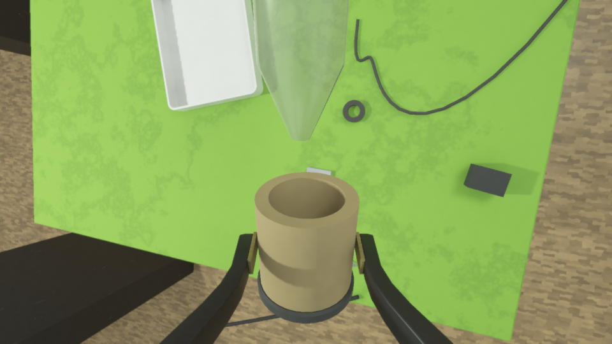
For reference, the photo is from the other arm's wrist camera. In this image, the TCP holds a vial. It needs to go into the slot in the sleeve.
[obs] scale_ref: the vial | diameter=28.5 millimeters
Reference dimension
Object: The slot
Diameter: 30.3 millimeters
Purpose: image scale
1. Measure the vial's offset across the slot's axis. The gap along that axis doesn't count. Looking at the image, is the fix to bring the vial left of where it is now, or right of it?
The fix is to bring it right.
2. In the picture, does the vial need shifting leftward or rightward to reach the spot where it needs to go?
It needs shifting rightward.
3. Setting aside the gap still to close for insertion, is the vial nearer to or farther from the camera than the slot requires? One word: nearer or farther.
farther
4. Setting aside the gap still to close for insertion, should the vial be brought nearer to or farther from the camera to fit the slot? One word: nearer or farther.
nearer
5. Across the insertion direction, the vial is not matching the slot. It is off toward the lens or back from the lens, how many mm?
Back from the lens, 2 mm.
